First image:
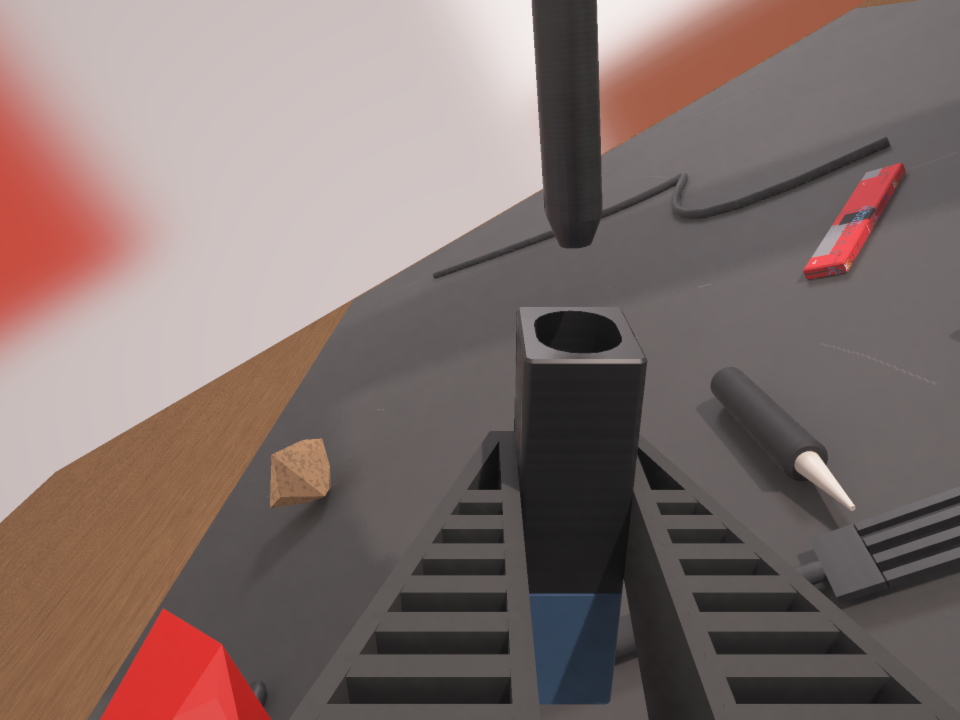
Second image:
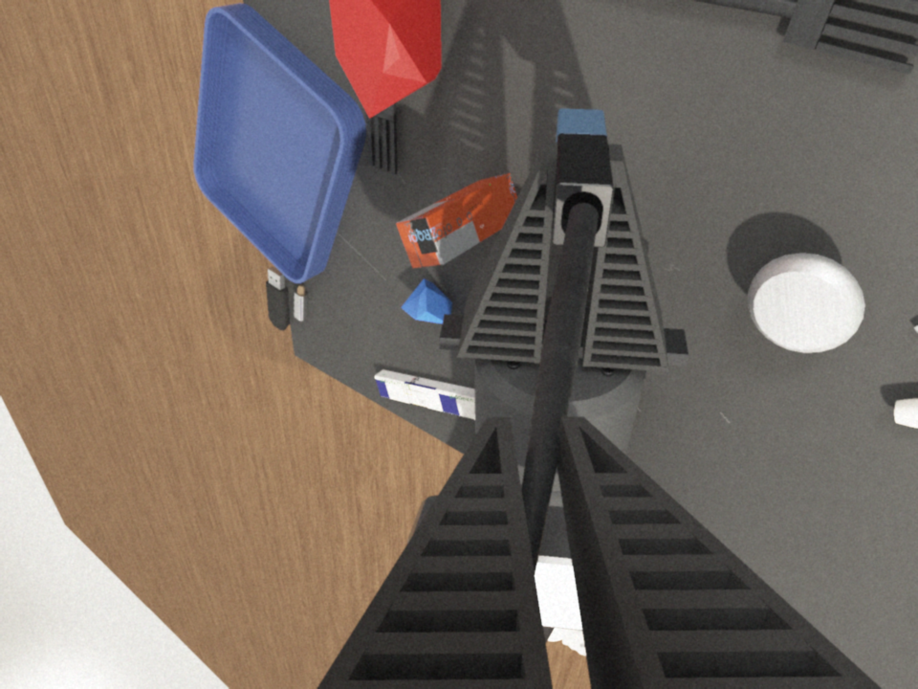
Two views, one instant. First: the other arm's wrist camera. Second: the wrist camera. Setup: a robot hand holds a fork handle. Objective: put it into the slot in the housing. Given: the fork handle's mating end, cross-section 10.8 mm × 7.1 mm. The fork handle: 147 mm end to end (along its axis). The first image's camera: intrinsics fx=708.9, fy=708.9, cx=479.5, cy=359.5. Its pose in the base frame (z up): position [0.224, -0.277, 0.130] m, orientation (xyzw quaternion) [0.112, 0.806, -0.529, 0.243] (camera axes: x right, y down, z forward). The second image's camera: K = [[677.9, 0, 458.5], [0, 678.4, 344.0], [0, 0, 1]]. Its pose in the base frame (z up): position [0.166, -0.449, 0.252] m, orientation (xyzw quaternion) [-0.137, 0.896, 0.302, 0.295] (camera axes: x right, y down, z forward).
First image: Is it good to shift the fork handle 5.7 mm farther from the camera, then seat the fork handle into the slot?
Not yet. That move goes the wrong way. Tilt the fork handle's tail end 6° right, pivoting on its leading end. Shift the fork handle 5.7 mm closer to the camera. Then slide it straight in.

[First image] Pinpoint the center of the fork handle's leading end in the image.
x=574, y=241

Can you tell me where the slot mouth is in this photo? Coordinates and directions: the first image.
x=576, y=330

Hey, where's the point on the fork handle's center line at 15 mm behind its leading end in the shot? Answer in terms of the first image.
x=569, y=123

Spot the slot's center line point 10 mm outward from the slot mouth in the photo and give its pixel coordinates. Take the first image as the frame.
x=581, y=256

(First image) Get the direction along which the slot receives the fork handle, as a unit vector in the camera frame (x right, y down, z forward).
[0.00, 0.91, 0.42]

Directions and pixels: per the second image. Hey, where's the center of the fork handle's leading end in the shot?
x=584, y=215

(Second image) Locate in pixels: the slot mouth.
x=581, y=216

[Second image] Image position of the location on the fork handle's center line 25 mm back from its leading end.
x=575, y=267

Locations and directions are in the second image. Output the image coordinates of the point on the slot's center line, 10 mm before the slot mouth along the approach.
x=582, y=234

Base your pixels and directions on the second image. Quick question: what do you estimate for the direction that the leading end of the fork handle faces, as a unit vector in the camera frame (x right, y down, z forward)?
[0.22, -0.62, 0.76]

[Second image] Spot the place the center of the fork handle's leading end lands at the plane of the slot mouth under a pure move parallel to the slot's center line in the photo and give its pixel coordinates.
x=583, y=197

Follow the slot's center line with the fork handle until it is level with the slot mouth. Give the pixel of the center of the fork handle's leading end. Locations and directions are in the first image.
x=570, y=314

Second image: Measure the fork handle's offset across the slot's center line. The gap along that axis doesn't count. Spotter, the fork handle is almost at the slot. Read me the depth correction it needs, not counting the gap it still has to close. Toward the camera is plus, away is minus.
-5.7 mm
